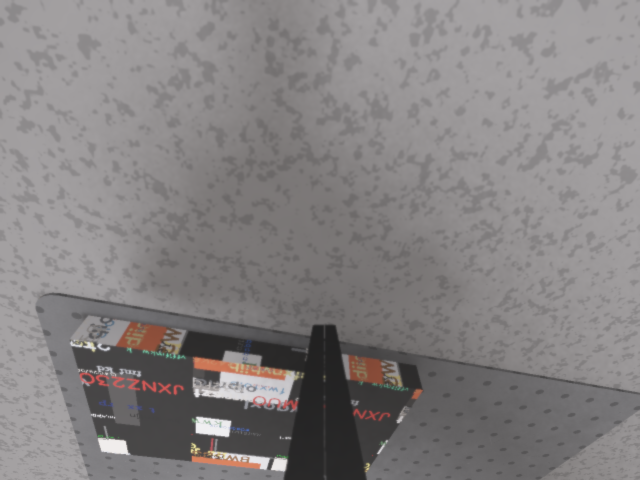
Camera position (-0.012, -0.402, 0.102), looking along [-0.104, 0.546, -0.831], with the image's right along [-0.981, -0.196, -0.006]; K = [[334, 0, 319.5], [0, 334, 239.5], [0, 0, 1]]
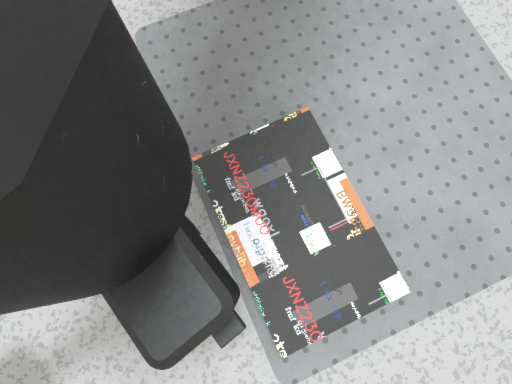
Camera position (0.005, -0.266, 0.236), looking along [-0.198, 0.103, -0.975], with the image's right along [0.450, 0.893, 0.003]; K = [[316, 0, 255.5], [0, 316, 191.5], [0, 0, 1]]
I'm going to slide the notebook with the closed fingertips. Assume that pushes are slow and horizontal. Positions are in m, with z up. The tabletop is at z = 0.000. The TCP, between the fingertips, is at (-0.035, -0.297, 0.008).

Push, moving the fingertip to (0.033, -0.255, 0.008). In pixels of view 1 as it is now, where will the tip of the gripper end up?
(160, 371)

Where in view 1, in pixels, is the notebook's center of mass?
(248, 411)

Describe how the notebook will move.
It slides, and turns counterclockwise by about 15° (seen from above).

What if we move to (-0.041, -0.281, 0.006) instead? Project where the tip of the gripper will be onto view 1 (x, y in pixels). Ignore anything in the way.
(331, 353)

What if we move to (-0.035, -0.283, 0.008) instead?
(317, 352)

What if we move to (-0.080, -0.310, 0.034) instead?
(460, 382)

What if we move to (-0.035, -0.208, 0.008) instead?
(292, 437)
